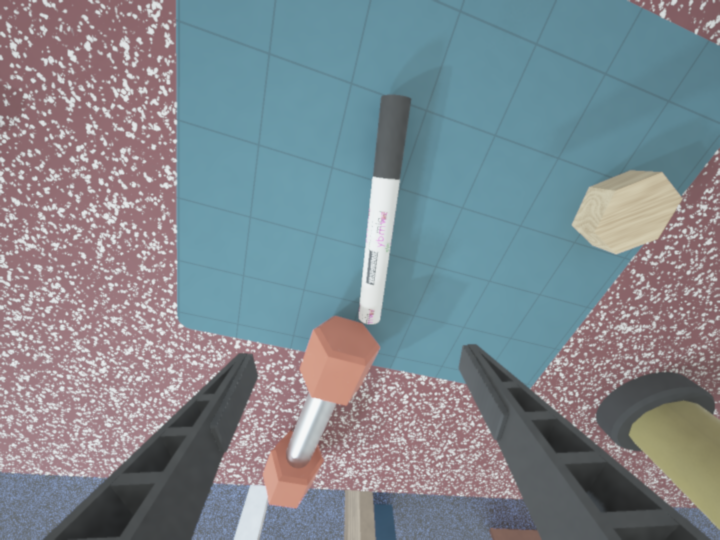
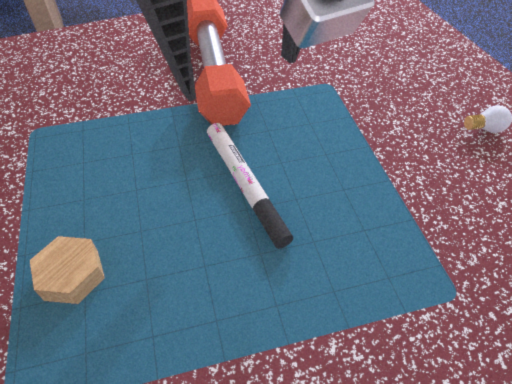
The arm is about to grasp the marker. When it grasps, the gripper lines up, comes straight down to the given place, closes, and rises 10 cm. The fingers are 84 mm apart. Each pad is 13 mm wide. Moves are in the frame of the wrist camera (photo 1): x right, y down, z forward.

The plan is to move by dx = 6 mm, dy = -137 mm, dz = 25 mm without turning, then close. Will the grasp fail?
Yes.

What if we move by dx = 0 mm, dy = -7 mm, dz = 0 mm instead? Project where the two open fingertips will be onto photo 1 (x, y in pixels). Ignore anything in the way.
[256, 348] and [459, 340]

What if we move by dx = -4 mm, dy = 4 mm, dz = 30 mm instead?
[272, 349] and [430, 343]
